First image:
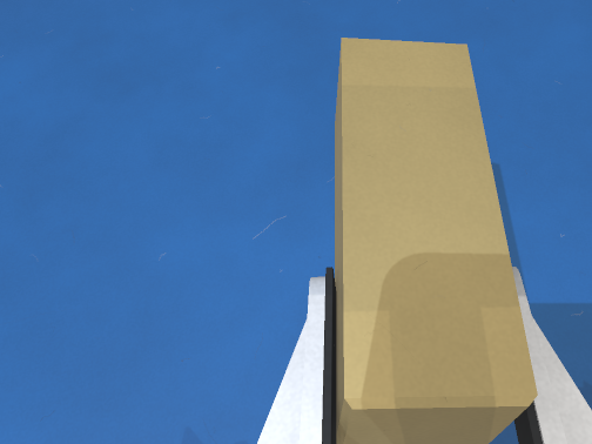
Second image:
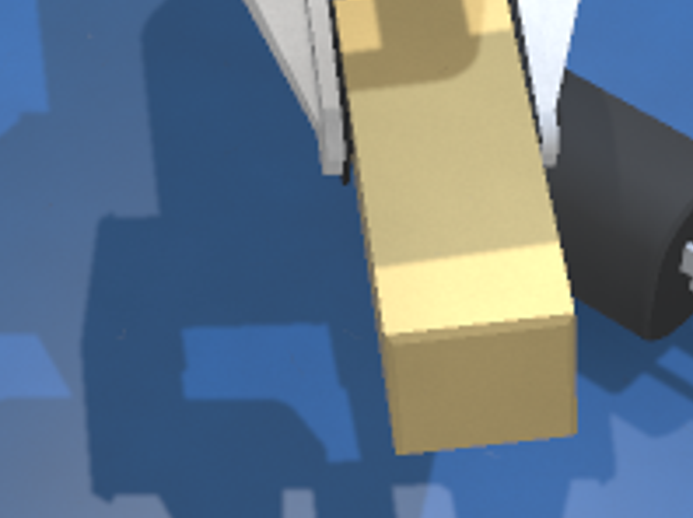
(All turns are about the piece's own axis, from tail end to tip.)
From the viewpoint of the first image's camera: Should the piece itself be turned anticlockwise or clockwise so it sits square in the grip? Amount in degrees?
anticlockwise, 7°
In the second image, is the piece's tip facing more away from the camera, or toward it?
toward
